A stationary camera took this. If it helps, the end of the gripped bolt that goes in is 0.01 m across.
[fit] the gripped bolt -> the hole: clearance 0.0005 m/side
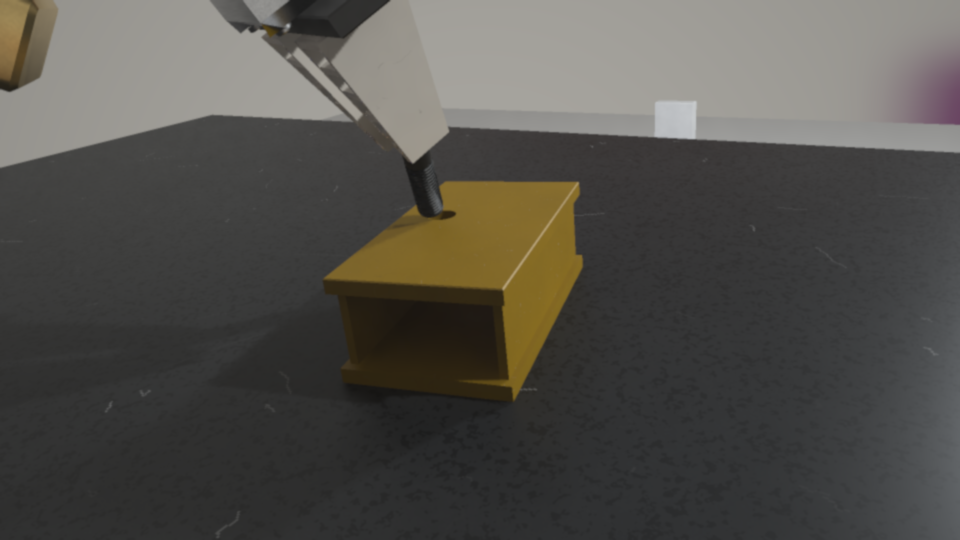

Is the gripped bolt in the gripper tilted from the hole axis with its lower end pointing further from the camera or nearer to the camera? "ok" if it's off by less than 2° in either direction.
further
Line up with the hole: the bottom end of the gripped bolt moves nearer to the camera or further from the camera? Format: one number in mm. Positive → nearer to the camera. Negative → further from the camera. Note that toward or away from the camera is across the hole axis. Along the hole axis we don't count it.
-2
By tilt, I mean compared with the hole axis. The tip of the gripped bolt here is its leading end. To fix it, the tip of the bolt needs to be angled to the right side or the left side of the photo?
It needs to be angled to the left side.
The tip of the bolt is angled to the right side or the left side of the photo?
It is angled to the right side.
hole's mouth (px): [441, 215]
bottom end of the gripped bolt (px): [430, 207]
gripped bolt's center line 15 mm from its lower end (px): [424, 182]
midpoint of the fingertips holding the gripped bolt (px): [415, 141]
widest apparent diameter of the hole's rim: 29 px
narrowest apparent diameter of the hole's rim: 9 px
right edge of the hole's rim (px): [456, 213]
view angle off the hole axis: 72°
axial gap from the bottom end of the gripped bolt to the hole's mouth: 4 mm
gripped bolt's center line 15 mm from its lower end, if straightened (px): [425, 168]
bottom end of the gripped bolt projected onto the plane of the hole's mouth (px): [432, 217]
